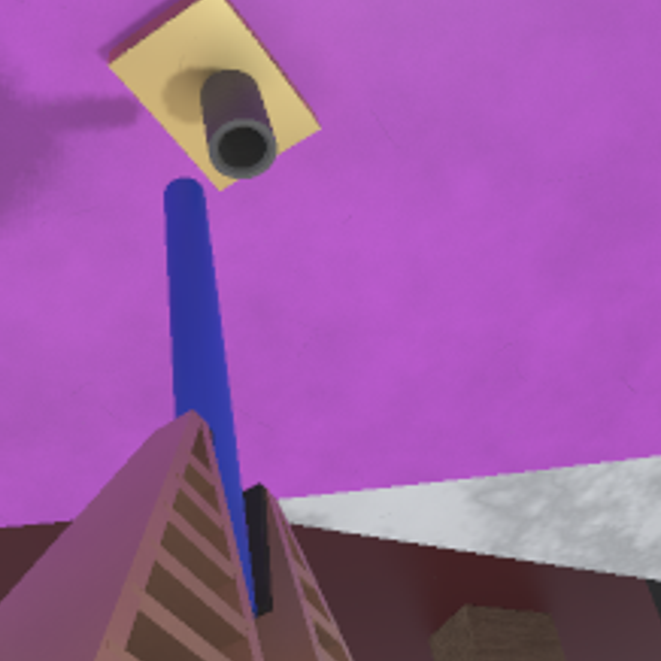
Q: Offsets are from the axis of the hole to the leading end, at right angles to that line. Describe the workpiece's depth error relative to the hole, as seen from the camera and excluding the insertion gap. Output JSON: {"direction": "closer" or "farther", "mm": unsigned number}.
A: {"direction": "farther", "mm": 7}
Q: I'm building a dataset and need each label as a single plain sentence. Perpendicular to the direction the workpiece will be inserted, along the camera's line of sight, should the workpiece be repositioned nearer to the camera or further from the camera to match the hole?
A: It should be repositioned nearer to the camera.
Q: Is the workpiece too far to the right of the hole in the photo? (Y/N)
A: N
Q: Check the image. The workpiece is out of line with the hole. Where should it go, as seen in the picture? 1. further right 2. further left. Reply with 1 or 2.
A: 1
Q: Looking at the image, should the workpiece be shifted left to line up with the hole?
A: No
